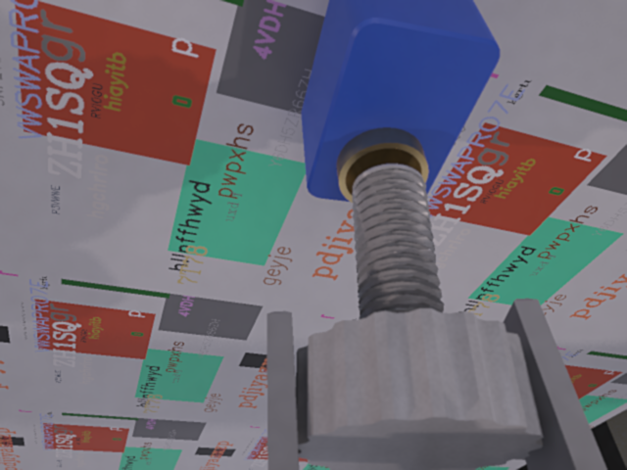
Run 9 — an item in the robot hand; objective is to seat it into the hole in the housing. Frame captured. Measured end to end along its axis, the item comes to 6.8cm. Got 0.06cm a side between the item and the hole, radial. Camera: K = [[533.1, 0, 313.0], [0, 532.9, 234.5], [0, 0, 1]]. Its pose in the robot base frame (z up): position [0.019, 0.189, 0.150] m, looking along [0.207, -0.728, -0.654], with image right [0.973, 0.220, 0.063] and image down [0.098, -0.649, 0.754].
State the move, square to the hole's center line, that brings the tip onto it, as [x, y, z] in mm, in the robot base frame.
[-0.4, -0.9, 0.0]
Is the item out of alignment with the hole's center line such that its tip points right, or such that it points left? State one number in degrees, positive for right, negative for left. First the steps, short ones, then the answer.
Tip at (388, 186)
50 mm back along its center line: (406, 364)
If it were straight, that would be at (425, 352)
The difference has a component of 21.0 px left
At about 4.75 px/mm, that's 21.0 / 4.75 = 4.4 mm
Its back end leans asin(4.4 / 50) = 5° that way, so its tip points right
=> 5
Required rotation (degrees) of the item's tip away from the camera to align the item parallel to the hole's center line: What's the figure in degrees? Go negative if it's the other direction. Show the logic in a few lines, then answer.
Tip at (388, 186)
50 mm back along its center line: (406, 364)
If it were straight, that would be at (425, 352)
The difference has a component of 9.9 px away from the camera
At about 2.17 px/mm, that's 9.9 / 2.17 = 4.6 mm
Its back end leans asin(4.6 / 50) = 5° that way, so its tip points toward the camera
=> 5
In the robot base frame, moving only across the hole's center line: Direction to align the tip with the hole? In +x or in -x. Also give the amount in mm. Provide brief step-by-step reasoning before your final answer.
Move right ≈ -0.7 mm, along [0.89, 0.46, 0.00]
Move away from the camera ≈ 0.6 mm, along [0.46, -0.89, 0.00]
x: -0.7 × 0.89 + 0.6 × 0.46 = -0.3 mm
=> -x, 0.3 mm
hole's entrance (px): (383, 178)
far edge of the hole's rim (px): (389, 203)
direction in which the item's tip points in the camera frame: [0.00, -0.82, 0.57]
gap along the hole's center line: 4.2 mm
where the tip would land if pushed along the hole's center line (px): (385, 175)
